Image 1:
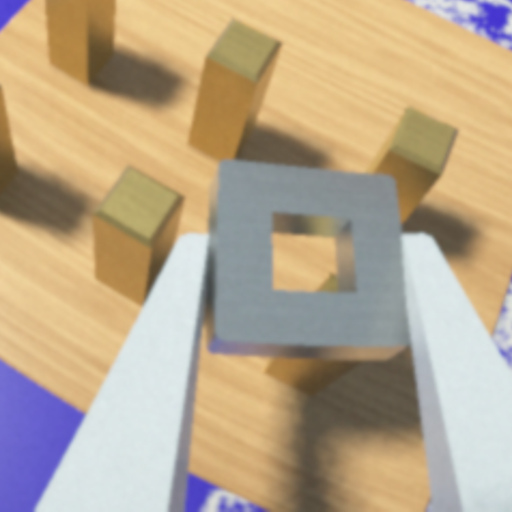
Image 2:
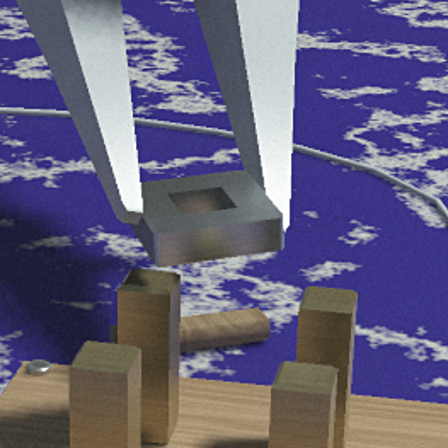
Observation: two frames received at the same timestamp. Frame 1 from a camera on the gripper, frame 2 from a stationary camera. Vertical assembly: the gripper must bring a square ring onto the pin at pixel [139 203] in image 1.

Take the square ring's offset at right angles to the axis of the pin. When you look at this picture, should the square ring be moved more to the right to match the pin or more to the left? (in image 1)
left
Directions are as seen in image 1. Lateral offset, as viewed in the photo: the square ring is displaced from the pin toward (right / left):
Right
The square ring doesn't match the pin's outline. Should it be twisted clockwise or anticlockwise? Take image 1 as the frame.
clockwise
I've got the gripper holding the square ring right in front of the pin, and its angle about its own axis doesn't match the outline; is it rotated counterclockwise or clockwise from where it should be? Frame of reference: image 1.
It's rotated 27° counterclockwise from where it should be.
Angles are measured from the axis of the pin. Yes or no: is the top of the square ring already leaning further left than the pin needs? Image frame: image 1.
no
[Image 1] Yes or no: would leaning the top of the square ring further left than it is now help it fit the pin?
yes
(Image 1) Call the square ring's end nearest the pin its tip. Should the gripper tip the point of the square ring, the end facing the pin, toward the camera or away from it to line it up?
Away from it
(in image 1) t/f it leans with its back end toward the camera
false
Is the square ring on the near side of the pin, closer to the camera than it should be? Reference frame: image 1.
Yes
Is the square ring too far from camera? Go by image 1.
No
